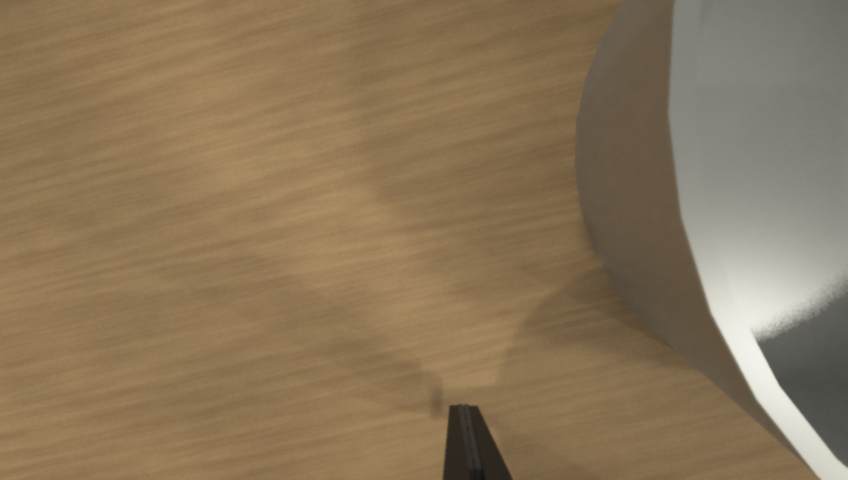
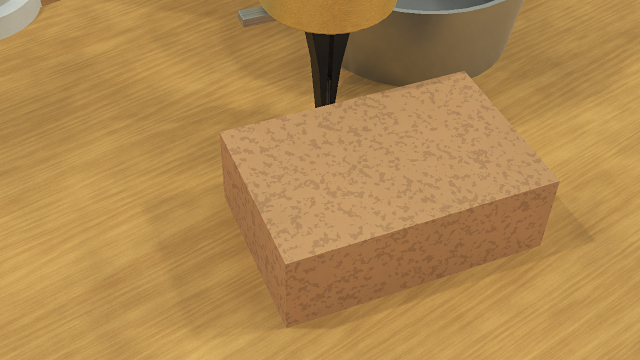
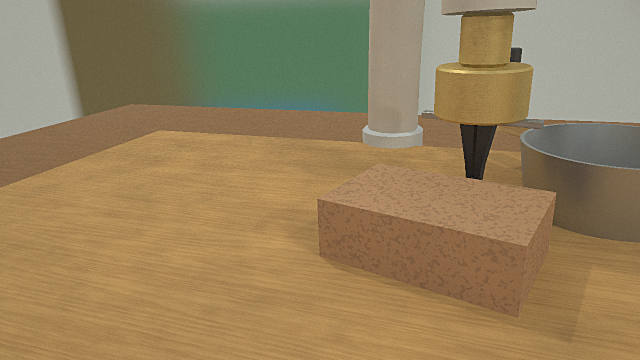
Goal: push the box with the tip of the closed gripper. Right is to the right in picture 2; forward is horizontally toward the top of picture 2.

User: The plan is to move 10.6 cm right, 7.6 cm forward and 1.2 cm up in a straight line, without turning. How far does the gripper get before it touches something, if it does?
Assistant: About 4.3 cm
